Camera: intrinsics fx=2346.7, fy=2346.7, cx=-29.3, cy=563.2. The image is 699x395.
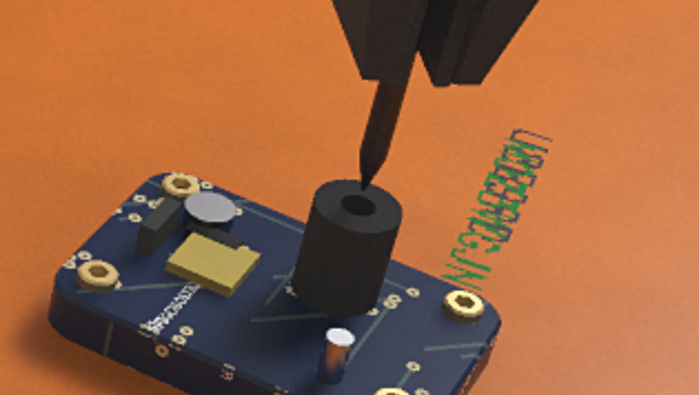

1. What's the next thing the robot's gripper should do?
It's lined up and straight, so slide it straight in.
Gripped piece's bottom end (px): (363, 190)
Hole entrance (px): (358, 205)
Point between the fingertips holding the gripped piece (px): (401, 47)
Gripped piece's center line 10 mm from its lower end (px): (381, 123)
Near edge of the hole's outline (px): (355, 215)
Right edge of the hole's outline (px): (376, 210)
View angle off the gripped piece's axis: 57°
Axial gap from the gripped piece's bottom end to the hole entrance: 2.1 mm
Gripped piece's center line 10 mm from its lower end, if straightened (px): (381, 123)
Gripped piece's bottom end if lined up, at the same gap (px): (362, 191)
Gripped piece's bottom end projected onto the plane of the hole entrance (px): (359, 203)
